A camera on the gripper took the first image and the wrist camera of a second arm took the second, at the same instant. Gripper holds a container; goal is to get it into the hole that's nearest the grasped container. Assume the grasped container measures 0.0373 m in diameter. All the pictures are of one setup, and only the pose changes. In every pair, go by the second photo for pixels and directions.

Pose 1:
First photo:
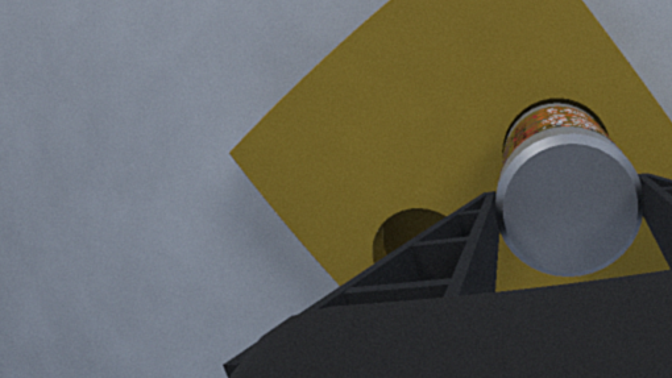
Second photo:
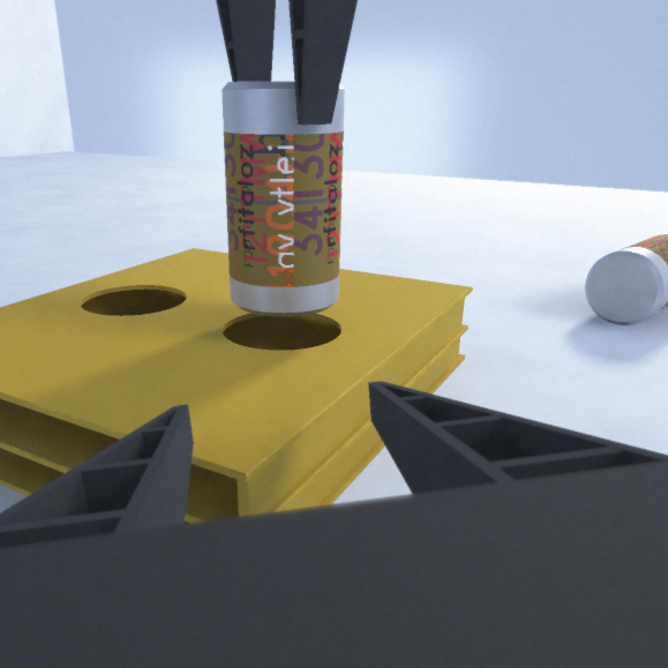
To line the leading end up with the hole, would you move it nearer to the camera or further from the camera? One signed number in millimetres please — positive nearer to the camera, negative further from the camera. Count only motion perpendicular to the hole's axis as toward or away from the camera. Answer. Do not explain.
+1.3
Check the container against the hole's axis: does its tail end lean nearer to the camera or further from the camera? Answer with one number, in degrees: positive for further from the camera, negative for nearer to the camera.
0
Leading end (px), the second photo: (284, 301)
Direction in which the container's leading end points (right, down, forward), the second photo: [0.00, 0.91, 0.41]

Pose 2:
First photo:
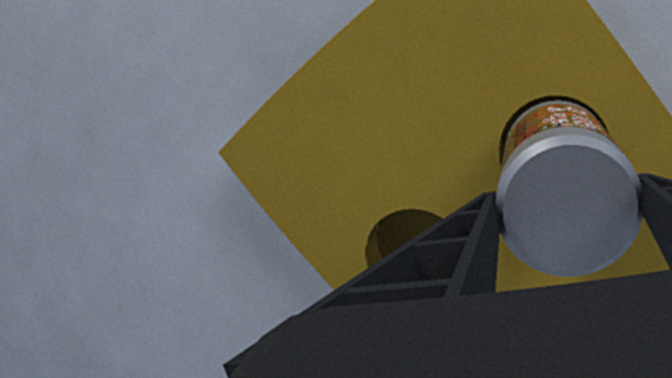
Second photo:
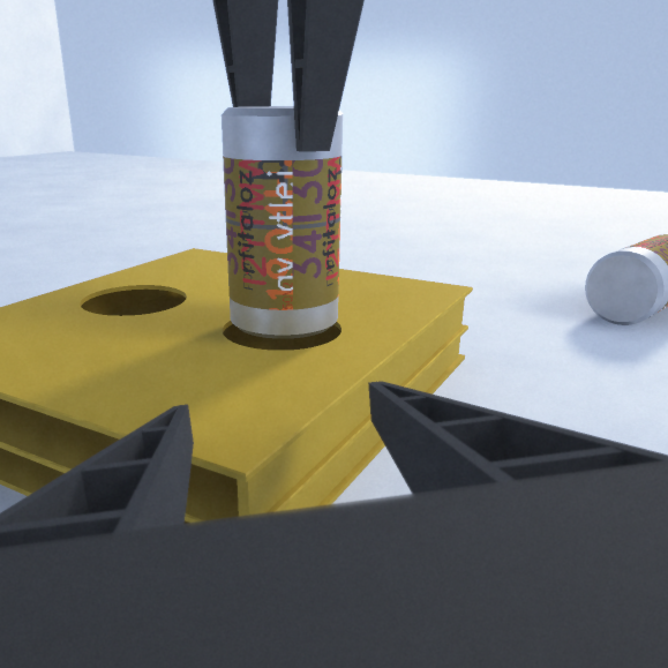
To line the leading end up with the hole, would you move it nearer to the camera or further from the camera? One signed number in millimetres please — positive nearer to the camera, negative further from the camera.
-0.1
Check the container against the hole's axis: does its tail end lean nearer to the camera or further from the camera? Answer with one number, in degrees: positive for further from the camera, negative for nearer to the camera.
0
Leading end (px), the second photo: (284, 322)
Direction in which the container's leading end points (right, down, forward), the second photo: [0.01, 0.92, 0.40]
